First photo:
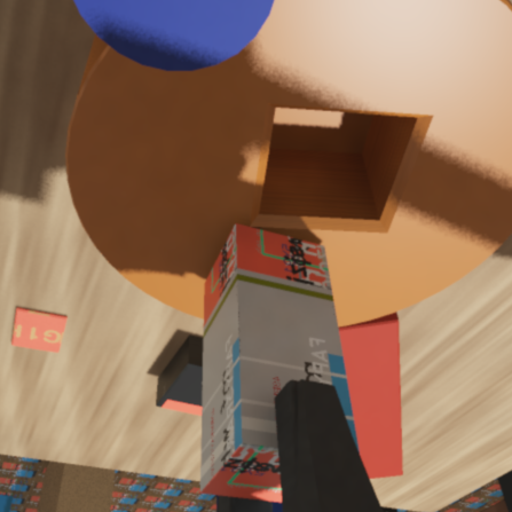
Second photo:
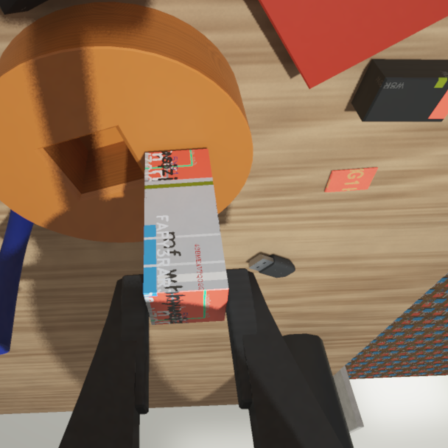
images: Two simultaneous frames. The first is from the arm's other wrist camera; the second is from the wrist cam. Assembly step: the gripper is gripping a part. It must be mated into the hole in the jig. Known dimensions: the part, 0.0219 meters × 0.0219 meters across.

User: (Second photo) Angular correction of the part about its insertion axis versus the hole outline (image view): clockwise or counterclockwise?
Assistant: counterclockwise
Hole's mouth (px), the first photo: (333, 175)
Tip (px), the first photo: (262, 264)
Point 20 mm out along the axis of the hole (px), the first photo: (348, 245)
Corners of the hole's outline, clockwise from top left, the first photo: (276, 113), (420, 123), (381, 226), (259, 220)
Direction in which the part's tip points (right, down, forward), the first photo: [-0.03, -0.73, 0.68]
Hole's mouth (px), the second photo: (96, 167)
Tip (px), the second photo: (177, 171)
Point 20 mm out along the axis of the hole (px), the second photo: (90, 212)
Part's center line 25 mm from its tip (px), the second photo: (181, 229)
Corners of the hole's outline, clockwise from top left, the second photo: (41, 152), (115, 130), (146, 181), (80, 198)
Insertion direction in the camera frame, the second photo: [-0.03, -0.73, 0.68]
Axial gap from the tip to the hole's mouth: 1.0 mm
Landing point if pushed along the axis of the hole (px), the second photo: (177, 169)
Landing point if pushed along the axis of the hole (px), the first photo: (262, 261)
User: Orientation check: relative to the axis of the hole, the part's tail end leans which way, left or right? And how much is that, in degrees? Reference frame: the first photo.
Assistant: 0 degrees
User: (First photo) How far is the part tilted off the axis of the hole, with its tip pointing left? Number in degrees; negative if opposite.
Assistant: 0
